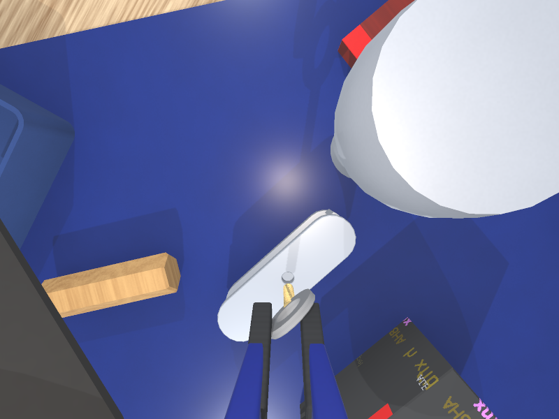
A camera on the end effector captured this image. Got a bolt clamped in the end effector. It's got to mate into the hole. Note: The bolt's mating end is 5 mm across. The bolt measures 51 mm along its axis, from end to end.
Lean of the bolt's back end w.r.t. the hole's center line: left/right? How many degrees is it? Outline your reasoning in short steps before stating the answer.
Tip at (288, 288)
50 mm back along its center line: (291, 322)
If it were straight, that would be at (289, 342)
The difference has a component of 2.7 px right
At about 3.08 px/mm, that's 2.7 / 3.08 = 0.9 mm
Its back end leans asin(0.9 / 50) = 1° that way, so its tip points left
So: 1° right

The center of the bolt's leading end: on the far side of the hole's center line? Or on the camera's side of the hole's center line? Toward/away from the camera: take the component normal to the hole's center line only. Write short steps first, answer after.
Tip at (288, 288), hole at (287, 278)
Gap along the axis ≈ 4.9 mm
Pushed straight in, it lands at (288, 284)
Its miss has a component of 6.6 px away from the camera
Scale that way ≈ 1.94 px/mm
Offset = 6.6 / 1.94 = 3.4 mm
So: Far side

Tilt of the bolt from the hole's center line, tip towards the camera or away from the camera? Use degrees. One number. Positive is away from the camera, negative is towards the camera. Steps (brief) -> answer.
If it were straight, the bolt would be seen about 20° from end-on
It's seen about 13° from end-on
Its back end leans 20 - 13 = 7° towards the camera, so its tip points away from the camera
So: 7

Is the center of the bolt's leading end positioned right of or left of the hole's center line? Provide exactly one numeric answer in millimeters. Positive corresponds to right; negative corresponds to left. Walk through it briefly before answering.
Tip at (288, 288), hole at (287, 278)
Gap along the axis ≈ 4.9 mm
Pushed straight in, it lands at (288, 284)
Its miss has a component of 0.2 px right
Scale that way ≈ 1.99 px/mm
Offset = 0.2 / 1.99 = 0.1 mm
So: 0.1
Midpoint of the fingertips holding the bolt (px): (286, 310)
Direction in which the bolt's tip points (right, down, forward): [0.01, 0.05, 1.00]
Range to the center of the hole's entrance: 15.9 cm
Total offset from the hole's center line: 3.4 mm
